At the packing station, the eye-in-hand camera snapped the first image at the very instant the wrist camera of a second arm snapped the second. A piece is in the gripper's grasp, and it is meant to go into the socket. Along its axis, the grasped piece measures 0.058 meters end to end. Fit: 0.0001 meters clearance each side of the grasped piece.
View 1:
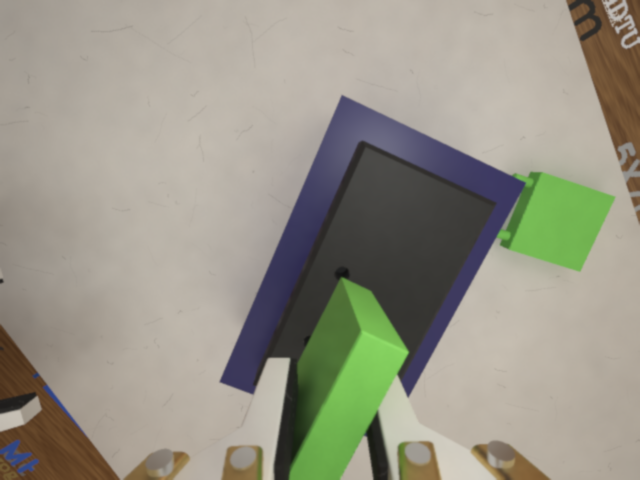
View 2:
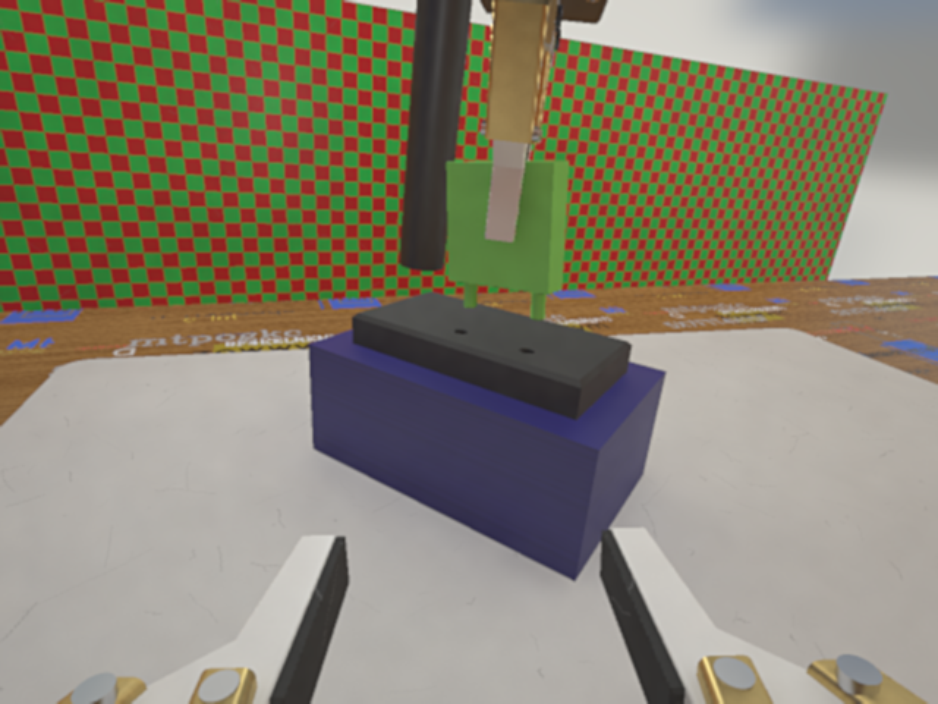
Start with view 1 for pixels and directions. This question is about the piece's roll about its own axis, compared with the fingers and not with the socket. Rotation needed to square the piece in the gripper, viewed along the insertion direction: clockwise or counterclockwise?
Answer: Counterclockwise
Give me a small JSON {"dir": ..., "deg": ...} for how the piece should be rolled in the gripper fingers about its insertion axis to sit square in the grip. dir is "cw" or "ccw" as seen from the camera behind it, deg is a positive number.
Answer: {"dir": "ccw", "deg": 28}
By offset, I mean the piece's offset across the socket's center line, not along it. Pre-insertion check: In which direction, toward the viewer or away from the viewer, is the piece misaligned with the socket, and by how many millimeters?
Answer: Away from the viewer, 3 mm
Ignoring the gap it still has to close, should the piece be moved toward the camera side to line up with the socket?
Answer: Yes
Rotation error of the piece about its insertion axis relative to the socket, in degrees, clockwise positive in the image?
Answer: +3
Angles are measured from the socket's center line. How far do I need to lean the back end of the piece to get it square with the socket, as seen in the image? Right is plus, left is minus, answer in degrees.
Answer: -2°
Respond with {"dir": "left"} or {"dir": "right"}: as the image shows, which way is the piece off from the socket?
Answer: {"dir": "left"}
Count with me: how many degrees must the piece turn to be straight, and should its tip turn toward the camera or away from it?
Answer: 5 degrees, toward the camera.
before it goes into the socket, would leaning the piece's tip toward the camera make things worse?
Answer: no
